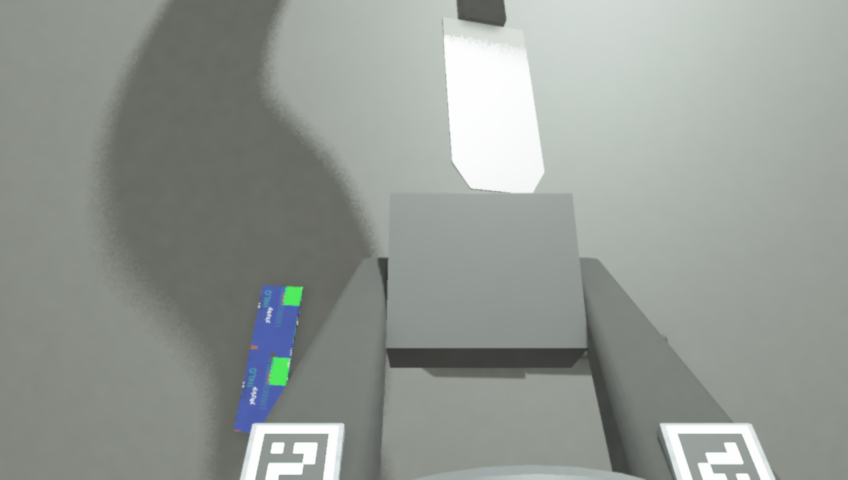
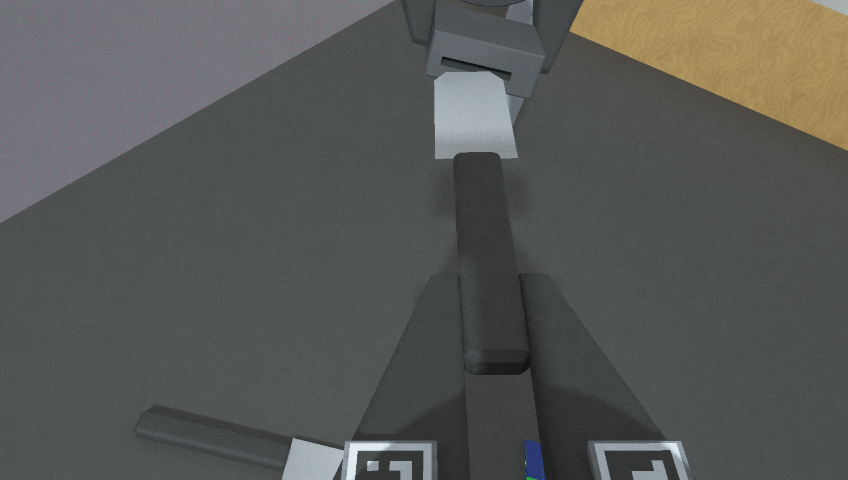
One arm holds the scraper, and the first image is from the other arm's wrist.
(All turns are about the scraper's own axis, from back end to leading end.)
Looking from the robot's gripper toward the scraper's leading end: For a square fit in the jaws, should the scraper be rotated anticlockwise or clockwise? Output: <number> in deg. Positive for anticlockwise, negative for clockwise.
0
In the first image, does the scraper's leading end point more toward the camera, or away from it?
toward
